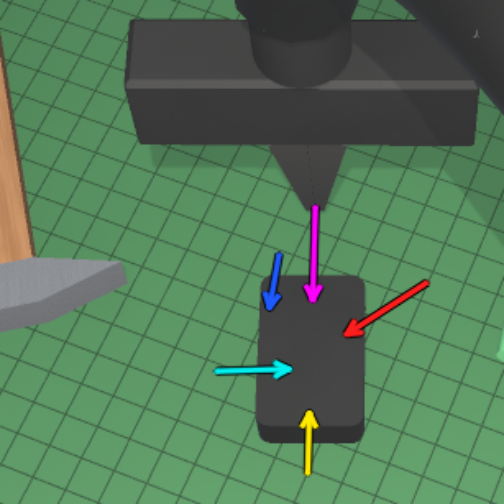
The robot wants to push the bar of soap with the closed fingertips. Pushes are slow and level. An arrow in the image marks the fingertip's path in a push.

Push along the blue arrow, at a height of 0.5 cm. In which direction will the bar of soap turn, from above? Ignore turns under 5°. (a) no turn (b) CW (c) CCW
c
